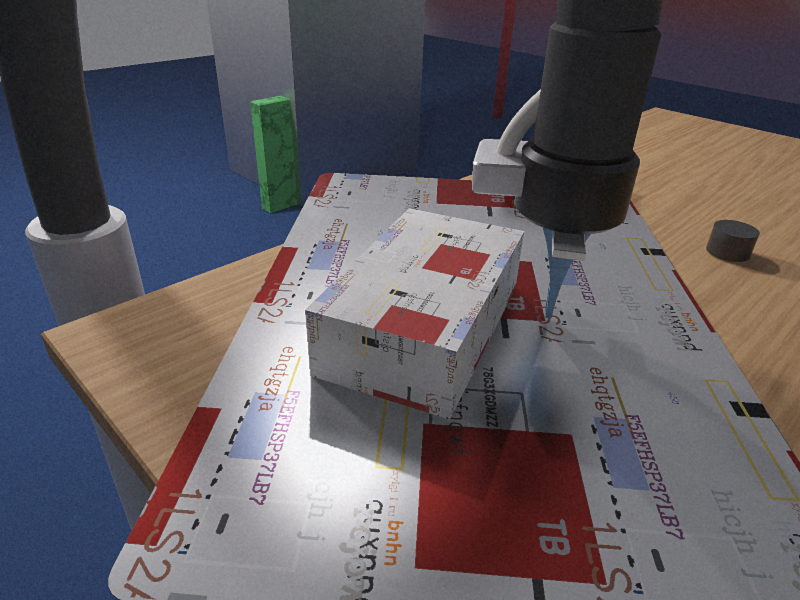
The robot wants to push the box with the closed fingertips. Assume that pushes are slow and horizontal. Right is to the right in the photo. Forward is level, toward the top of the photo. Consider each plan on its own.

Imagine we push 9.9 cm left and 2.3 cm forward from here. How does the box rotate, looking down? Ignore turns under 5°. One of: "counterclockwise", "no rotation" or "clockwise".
counterclockwise

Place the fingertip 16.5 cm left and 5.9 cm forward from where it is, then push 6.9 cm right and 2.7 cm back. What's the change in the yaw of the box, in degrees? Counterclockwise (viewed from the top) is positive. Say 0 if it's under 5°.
-21

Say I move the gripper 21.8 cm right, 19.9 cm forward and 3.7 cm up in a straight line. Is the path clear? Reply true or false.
true

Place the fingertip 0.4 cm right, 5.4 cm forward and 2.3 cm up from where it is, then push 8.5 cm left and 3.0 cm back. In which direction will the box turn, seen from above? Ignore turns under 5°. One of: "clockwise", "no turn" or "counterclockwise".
counterclockwise

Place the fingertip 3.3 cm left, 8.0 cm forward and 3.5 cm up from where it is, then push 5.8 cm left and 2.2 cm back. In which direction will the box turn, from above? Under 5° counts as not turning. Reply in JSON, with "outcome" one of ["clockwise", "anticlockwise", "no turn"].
{"outcome": "anticlockwise"}

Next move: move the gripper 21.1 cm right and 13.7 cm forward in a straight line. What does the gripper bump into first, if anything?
The cylinder

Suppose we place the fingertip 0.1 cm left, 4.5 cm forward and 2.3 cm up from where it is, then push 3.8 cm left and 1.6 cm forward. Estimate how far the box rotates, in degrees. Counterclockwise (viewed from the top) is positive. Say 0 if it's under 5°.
10

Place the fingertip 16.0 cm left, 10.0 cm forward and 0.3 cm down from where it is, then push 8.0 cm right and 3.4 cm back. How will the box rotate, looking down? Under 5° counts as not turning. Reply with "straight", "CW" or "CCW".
CW

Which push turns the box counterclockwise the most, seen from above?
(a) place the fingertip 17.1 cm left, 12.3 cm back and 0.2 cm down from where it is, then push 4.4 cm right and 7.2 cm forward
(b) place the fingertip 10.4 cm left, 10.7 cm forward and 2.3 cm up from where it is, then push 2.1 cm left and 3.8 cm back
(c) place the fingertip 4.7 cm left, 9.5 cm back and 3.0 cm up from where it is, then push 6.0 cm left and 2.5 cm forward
(b)

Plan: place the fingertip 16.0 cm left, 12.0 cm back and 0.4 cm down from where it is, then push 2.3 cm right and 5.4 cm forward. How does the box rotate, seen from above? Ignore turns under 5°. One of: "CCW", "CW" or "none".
none

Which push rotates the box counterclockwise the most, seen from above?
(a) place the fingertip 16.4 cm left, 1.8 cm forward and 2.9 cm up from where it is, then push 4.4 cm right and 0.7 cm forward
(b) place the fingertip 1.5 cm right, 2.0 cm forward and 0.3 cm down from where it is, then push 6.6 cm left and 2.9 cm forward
(b)

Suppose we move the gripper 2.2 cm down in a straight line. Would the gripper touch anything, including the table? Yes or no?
Yes

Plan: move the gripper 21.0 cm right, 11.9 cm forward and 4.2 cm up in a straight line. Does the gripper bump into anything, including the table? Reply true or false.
false
